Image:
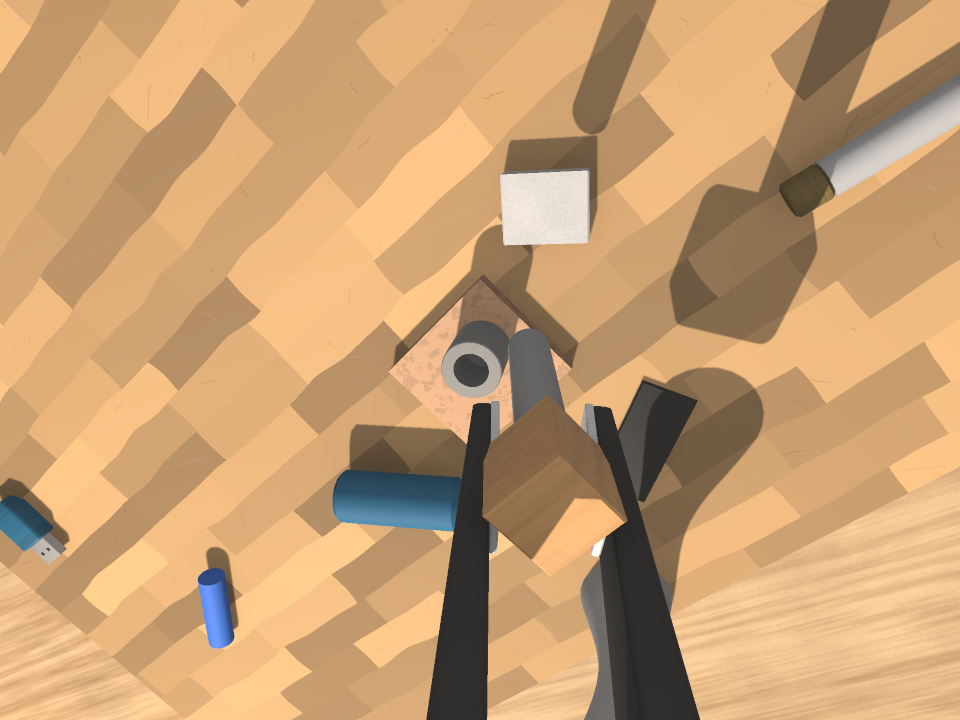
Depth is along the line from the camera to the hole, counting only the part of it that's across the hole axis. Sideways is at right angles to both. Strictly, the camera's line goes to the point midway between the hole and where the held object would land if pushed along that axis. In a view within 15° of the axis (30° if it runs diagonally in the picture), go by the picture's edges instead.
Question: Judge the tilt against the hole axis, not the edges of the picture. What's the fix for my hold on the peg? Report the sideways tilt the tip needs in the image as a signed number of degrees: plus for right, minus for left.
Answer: 9°
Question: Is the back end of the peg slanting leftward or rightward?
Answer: It slants rightward.
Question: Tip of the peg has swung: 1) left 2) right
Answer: 1
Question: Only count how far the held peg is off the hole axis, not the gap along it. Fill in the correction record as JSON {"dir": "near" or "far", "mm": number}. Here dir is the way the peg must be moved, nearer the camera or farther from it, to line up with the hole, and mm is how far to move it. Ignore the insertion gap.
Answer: {"dir": "far", "mm": 24.7}
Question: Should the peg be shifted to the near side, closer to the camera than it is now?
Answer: No
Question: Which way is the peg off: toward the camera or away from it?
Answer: Toward the camera, 24.7 mm.
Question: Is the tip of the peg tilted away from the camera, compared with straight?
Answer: Yes
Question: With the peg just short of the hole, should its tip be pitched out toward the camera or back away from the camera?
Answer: Out toward the camera
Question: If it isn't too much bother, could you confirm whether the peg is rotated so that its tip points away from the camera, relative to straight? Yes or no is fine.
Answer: Yes
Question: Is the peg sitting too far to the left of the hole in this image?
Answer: No
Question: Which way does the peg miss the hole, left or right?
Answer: right
